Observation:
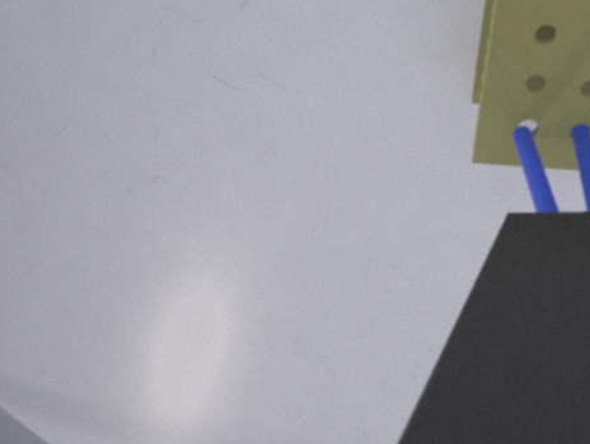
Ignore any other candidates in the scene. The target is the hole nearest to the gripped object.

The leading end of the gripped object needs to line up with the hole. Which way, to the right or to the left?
Right
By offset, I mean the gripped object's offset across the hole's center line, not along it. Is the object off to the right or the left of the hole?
It's off to the left.
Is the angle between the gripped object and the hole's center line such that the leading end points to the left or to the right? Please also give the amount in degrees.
Left, 7°
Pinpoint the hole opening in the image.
[527, 128]
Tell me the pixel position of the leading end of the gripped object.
[521, 132]
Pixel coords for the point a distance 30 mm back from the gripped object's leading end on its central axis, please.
[547, 210]
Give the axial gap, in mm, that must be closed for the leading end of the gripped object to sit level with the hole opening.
1.2 mm
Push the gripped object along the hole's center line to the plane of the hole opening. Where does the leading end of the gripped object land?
[521, 129]
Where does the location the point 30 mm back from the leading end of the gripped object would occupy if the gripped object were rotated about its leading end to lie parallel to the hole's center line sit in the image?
[530, 224]
